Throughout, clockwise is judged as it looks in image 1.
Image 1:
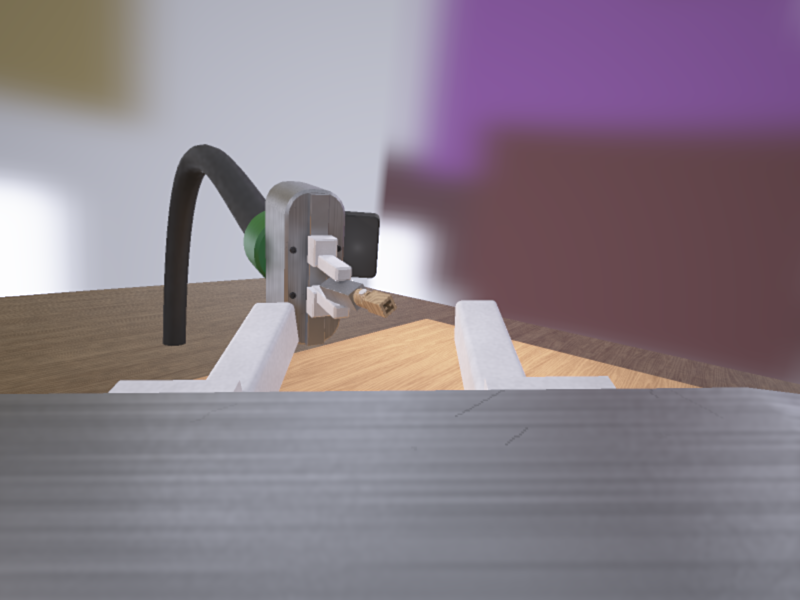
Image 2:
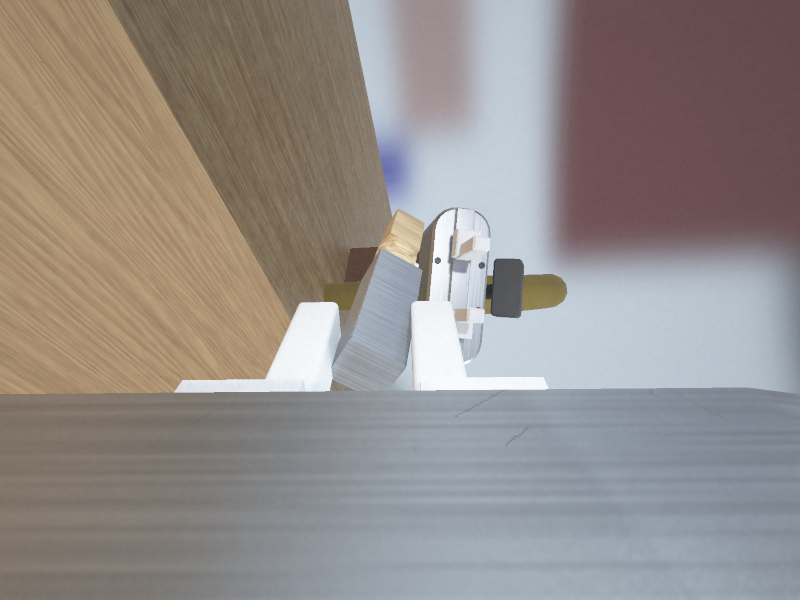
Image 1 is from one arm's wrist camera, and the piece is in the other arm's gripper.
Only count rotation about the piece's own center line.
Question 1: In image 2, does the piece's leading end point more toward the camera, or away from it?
Away
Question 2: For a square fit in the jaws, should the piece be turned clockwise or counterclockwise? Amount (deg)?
Clockwise, 29°
